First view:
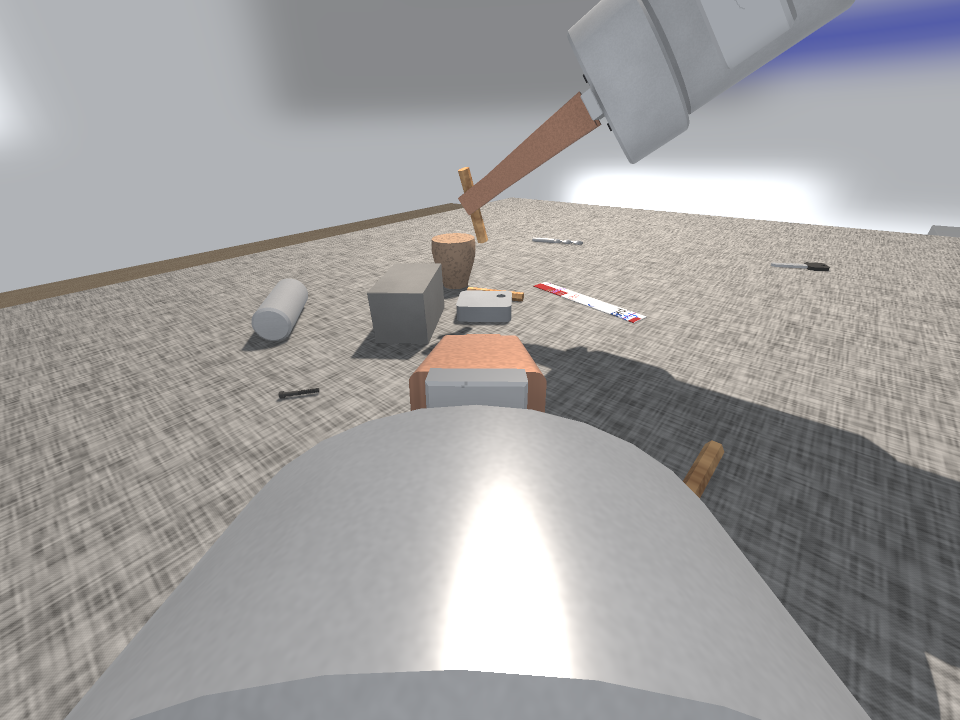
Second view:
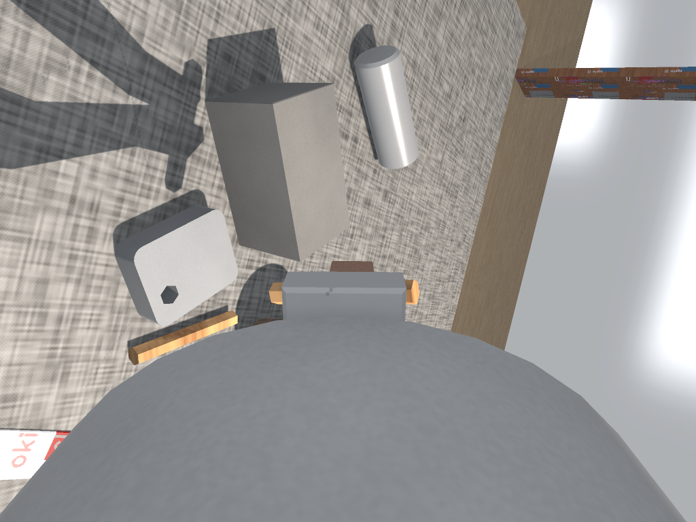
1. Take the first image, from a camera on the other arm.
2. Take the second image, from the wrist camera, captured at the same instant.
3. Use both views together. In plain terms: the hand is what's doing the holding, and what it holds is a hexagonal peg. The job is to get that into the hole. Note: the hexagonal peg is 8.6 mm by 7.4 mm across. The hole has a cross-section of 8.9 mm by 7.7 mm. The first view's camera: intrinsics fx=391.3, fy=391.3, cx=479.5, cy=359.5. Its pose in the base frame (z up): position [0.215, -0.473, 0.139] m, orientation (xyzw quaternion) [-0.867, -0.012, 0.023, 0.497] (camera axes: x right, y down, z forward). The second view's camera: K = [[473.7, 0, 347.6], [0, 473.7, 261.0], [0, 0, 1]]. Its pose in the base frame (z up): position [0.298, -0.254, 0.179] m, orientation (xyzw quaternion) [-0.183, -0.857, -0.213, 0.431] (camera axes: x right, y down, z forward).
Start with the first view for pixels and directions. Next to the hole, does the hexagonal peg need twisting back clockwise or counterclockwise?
counterclockwise
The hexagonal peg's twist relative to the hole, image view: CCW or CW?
CW
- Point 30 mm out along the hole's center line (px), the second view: x=217, y=313
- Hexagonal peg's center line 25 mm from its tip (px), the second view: x=333, y=292
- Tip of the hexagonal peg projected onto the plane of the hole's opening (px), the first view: x=484, y=298
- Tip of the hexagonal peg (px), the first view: x=483, y=241
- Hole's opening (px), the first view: x=501, y=295
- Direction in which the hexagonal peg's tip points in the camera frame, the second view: [-0.90, 0.04, 0.44]
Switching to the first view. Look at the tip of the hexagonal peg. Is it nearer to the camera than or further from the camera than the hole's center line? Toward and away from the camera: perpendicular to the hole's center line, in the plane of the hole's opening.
Nearer
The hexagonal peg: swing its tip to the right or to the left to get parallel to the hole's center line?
Left
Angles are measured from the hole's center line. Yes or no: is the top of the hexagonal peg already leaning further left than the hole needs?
yes
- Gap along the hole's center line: 49 mm
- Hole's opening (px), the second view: x=169, y=294
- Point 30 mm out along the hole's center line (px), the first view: x=501, y=262
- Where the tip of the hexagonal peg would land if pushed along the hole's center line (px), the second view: x=192, y=265
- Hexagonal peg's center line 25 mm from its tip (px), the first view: x=474, y=210
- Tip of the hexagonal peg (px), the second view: x=275, y=293
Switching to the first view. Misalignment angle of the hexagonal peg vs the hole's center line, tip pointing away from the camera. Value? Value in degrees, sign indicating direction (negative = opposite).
+8
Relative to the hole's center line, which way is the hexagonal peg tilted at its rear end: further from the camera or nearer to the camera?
Nearer
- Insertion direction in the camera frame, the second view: [-0.82, -0.21, 0.54]
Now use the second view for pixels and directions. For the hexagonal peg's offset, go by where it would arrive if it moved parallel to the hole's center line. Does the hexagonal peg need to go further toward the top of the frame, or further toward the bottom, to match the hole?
Further toward the bottom
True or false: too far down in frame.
False
